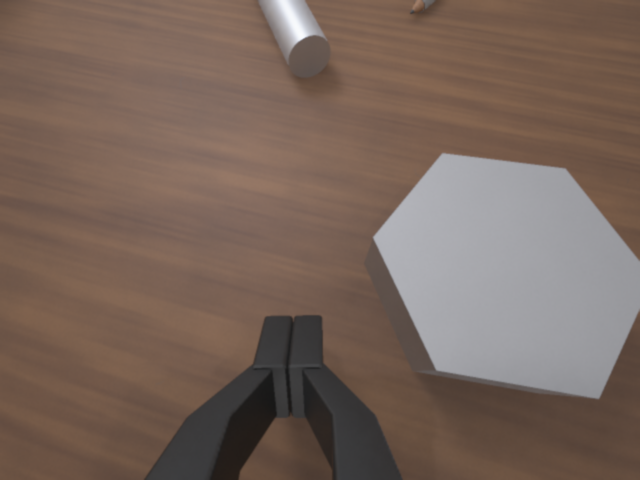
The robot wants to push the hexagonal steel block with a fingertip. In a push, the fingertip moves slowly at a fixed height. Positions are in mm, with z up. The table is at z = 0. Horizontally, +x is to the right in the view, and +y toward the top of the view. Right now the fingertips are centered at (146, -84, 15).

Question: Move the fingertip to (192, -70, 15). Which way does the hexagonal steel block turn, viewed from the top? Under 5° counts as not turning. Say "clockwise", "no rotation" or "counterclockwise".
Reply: no rotation

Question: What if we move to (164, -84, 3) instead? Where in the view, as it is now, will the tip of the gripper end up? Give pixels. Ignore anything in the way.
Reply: (345, 342)

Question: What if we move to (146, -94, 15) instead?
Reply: (293, 371)
